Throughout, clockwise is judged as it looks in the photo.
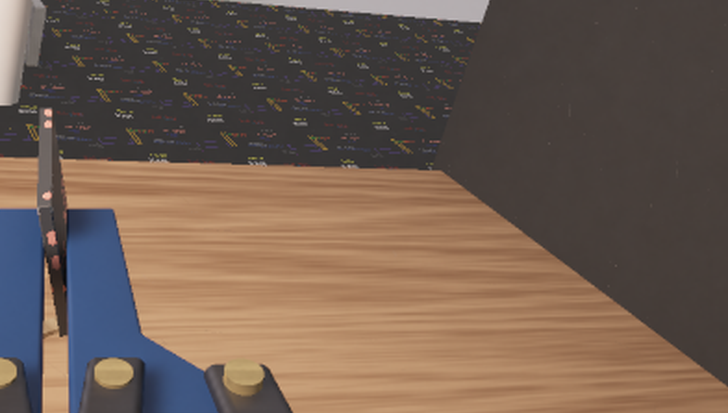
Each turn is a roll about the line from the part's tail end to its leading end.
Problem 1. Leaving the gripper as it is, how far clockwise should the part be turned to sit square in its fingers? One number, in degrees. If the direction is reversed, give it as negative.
8.0

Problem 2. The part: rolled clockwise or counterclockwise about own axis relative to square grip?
counterclockwise
